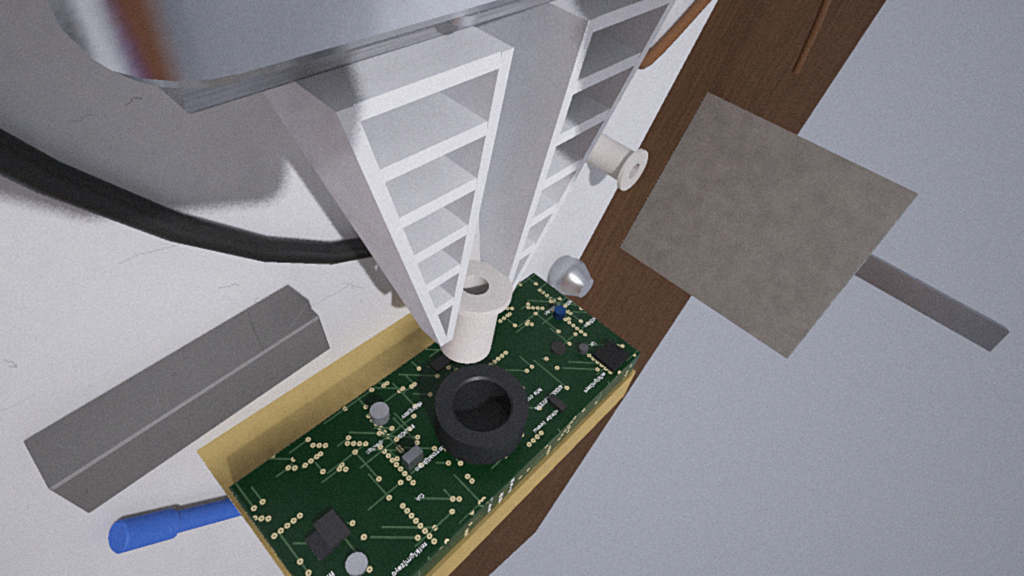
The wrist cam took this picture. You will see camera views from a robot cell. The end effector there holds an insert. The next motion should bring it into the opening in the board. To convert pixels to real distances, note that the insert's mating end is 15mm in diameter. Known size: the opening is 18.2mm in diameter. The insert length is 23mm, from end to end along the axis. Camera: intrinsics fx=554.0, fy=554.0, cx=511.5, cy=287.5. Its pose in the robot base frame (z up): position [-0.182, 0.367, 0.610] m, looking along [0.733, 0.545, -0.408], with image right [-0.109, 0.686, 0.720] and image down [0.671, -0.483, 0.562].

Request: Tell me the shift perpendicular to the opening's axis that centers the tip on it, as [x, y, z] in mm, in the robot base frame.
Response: [0.0, -0.1, 9.3]
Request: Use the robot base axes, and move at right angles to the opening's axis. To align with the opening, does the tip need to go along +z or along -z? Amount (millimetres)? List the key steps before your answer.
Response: Move right ≈ 6.9 mm, along [0.00, 0.66, 0.75]
Move farther from the camera ≈ -6.2 mm, along [0.00, 0.75, -0.66]
z: 6.9 × 0.75 + -6.2 × -0.66 = 9.3 mm
Answer: 9.3 mm +z
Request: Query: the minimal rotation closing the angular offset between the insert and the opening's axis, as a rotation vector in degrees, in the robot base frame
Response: [0, 1, 6]
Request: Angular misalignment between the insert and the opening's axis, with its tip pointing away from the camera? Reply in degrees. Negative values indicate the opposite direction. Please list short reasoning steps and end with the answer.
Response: If it were straight, the insert would be seen about 37° from end-on
It's seen about 42° from end-on
Its tail end leans 42 - 37 = 5° farther from the camera, so its tip points closer to the camera
Answer: -5
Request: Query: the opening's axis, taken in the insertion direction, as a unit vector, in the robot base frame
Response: [1.00, 0.00, 0.00]
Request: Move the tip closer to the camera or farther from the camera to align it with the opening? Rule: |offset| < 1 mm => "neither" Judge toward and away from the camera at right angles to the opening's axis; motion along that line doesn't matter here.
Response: closer
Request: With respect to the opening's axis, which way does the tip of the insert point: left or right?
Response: left
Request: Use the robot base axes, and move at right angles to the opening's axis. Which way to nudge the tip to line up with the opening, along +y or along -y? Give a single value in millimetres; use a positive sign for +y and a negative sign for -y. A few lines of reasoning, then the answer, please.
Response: Move right ≈ 6.9 mm, along [0.00, 0.66, 0.75]
Move farther from the camera ≈ -6.2 mm, along [0.00, 0.75, -0.66]
y: 6.9 × 0.66 + -6.2 × 0.75 = -0.1 mm
Answer: -0.1
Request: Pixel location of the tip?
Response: (465, 343)
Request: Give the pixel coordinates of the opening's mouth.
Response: (482, 403)
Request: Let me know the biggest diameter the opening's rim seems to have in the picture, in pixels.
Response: 58
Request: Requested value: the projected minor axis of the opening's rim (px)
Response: 51
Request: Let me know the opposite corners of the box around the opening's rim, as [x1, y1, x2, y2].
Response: [453, 378, 510, 429]
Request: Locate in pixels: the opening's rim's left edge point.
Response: (453, 400)
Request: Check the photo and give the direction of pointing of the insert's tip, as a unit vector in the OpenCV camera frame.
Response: [-0.17, 0.73, 0.66]
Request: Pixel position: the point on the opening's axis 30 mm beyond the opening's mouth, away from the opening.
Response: (489, 345)
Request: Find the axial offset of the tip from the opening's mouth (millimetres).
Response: 21.7
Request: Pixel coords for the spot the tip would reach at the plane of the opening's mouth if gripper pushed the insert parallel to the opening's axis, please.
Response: (462, 384)
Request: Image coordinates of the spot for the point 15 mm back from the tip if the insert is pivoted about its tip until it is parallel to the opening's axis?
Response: (467, 309)
